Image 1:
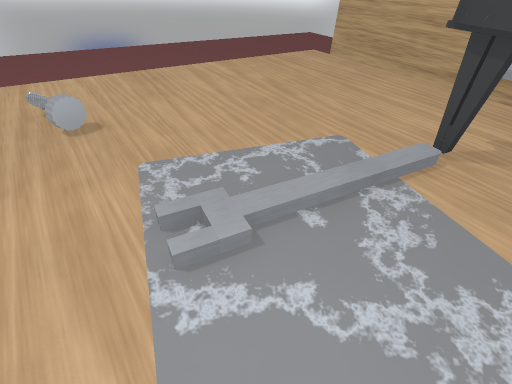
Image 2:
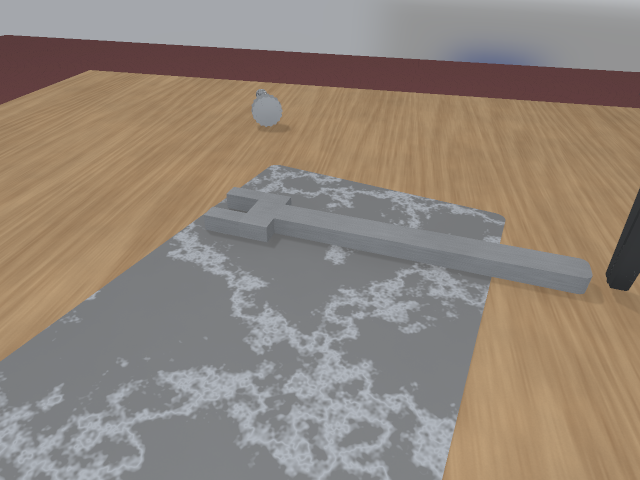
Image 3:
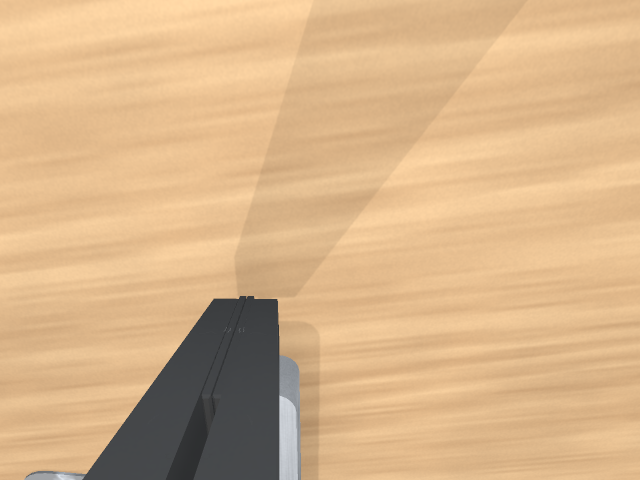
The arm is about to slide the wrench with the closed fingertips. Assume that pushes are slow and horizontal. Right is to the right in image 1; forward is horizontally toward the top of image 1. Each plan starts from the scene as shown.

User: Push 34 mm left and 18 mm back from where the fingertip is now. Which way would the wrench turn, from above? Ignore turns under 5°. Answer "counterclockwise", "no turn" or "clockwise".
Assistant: no turn

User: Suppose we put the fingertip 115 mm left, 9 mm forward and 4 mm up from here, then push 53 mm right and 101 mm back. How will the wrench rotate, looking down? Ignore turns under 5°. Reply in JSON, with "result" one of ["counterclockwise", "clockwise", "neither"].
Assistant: {"result": "clockwise"}

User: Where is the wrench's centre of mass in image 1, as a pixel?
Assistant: [314, 188]

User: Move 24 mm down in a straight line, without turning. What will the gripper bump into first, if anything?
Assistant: The table

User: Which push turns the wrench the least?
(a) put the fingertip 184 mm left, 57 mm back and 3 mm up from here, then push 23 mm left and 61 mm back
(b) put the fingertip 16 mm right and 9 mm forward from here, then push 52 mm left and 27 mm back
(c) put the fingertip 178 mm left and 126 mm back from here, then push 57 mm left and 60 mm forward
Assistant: (b)

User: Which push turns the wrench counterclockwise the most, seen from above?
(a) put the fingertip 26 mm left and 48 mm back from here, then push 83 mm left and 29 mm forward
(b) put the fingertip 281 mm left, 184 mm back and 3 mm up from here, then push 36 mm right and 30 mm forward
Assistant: (a)
